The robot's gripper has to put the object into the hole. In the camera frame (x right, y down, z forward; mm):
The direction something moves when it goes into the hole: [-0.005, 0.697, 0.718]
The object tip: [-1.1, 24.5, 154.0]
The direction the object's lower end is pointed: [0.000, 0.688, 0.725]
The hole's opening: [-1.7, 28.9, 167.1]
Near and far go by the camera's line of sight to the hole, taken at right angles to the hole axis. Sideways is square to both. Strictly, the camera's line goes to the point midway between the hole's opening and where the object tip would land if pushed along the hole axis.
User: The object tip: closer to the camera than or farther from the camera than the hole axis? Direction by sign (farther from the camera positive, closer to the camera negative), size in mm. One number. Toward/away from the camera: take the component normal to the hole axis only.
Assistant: -6.0
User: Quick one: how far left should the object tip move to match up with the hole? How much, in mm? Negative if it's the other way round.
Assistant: 0.5
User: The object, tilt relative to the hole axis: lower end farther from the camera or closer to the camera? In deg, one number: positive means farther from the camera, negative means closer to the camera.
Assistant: 1
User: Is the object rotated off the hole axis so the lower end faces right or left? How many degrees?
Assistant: 0 degrees
